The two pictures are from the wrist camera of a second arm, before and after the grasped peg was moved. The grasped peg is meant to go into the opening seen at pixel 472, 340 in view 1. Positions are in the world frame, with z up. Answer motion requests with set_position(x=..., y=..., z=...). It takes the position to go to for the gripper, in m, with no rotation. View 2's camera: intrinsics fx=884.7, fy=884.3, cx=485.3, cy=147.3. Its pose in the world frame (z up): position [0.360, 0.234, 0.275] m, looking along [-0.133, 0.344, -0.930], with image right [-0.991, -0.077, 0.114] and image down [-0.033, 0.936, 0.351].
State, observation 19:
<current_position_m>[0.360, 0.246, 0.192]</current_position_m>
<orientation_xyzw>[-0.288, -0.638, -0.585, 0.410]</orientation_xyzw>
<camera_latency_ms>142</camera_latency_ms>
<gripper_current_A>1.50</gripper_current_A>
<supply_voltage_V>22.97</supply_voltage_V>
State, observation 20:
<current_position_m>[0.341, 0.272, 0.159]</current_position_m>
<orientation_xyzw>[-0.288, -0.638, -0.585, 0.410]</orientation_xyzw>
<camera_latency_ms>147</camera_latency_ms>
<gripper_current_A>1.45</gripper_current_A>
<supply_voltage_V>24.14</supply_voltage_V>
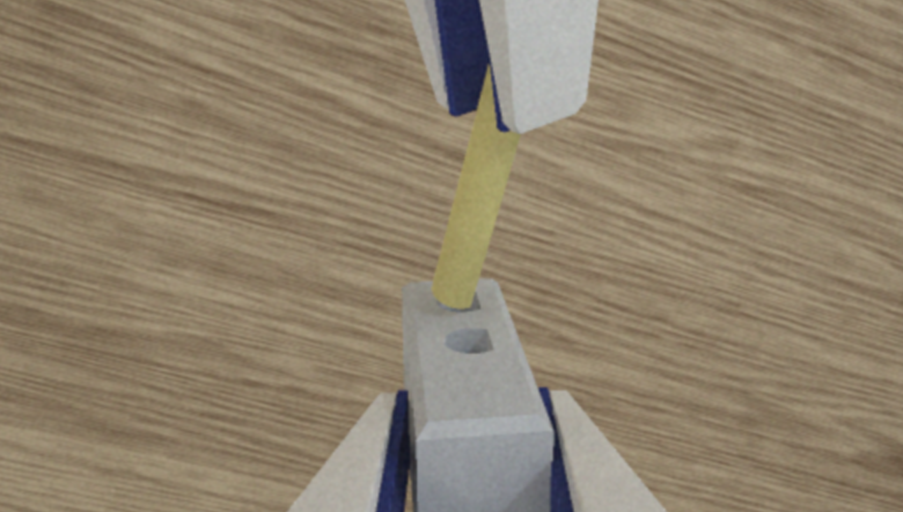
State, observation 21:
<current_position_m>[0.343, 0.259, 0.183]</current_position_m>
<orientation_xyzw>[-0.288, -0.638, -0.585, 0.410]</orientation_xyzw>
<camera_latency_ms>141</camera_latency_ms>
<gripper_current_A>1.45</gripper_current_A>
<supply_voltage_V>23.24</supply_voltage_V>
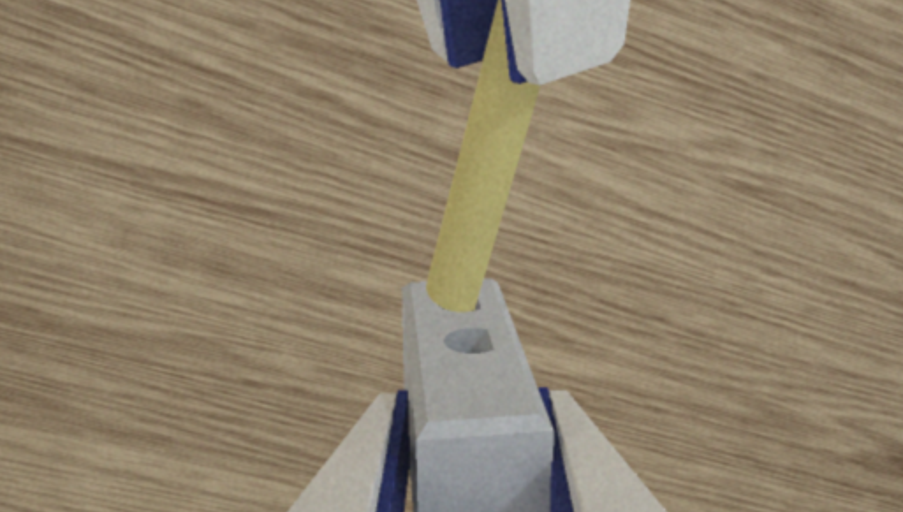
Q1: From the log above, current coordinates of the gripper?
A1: [0.343, 0.259, 0.183]
